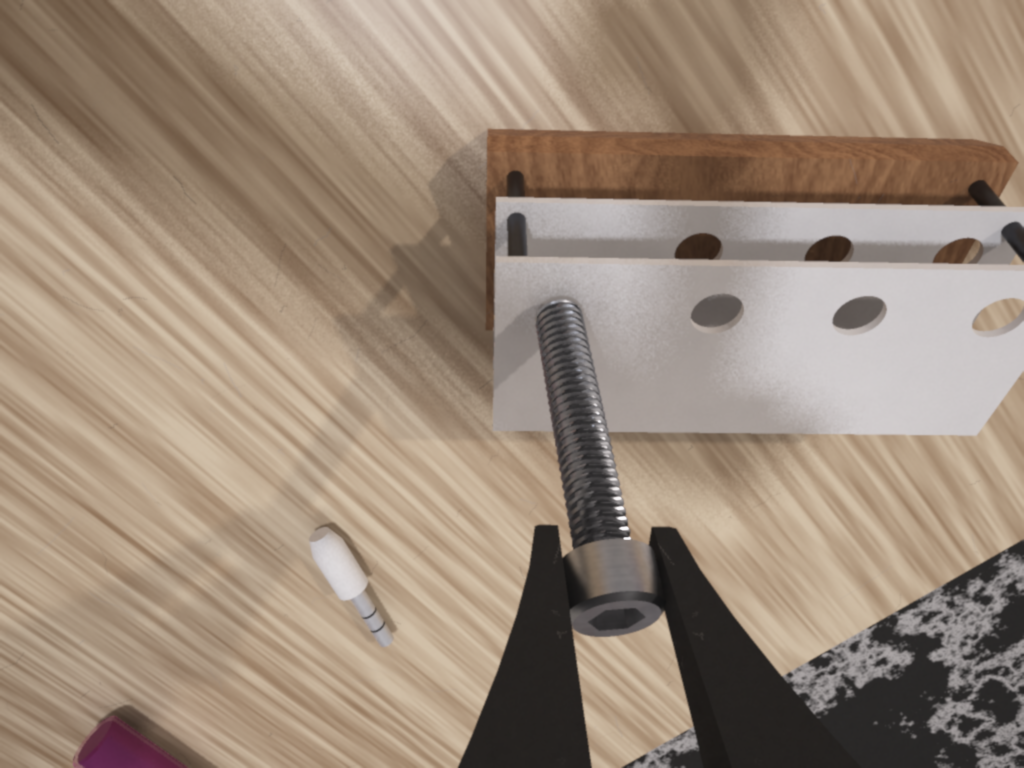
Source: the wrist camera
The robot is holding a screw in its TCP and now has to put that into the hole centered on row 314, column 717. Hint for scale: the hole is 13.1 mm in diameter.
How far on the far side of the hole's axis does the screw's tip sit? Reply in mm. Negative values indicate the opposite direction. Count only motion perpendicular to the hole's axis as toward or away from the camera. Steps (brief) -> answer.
Tip at (558,315), hole at (717,314)
Gap along the axis ≈ 2.7 mm
Pushed straight in, it lands at (557,308)
Its miss has a component of 38.1 px towards the camera
Scale that way ≈ 3.01 px/mm
Offset = 38.1 / 3.01 = 12.7 mm
=> -12.7
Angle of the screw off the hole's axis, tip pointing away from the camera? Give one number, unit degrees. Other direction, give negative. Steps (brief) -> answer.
Tip at (558,315)
50 mm back along its center line: (591,489)
If it were straight, that would be at (572,479)
The difference has a component of 14.9 px away from the camera
At about 3.02 px/mm, that's 14.9 / 3.02 = 4.9 mm
Its back end leans asin(4.9 / 50) = 6° that way, so its tip points towards the camera
=> -6
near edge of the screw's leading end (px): (553,299)
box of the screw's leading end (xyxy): [535, 298, 581, 331]
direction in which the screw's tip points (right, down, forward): [-0.10, -0.77, 0.63]
